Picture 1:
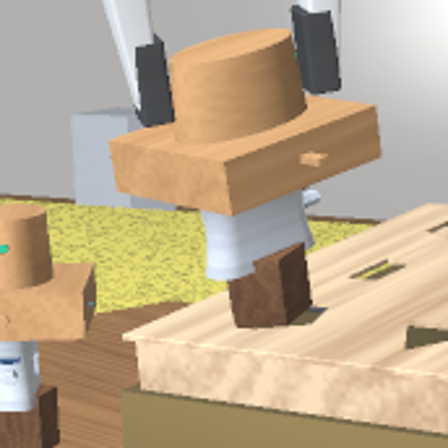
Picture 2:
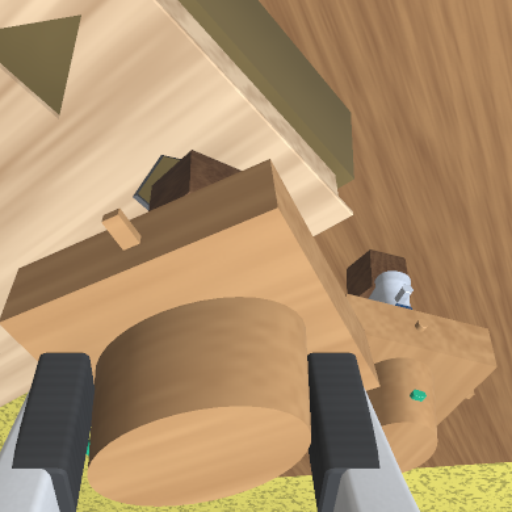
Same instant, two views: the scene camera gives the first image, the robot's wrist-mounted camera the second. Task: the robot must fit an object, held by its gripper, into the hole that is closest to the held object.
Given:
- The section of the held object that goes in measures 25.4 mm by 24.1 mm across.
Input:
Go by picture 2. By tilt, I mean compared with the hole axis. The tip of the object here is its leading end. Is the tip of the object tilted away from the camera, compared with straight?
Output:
Yes

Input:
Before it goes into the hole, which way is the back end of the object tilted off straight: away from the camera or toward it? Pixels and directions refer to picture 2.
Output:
The back end is tilted 4° toward the camera.

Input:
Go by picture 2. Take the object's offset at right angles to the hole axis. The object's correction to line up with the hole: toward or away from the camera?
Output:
Away

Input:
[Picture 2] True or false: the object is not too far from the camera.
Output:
True

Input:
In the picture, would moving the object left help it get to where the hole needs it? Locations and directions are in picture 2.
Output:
Yes

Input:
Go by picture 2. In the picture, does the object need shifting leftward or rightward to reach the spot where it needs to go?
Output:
It needs shifting leftward.

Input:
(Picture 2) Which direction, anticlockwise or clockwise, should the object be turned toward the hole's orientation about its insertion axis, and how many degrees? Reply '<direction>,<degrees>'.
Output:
anticlockwise,13

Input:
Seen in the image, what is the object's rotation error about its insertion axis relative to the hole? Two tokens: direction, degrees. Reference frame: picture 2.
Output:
clockwise 13

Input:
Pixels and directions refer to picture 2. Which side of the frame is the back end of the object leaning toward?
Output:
Right

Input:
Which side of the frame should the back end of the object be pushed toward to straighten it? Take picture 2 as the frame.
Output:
Left

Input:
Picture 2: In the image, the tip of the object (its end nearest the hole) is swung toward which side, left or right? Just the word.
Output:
left
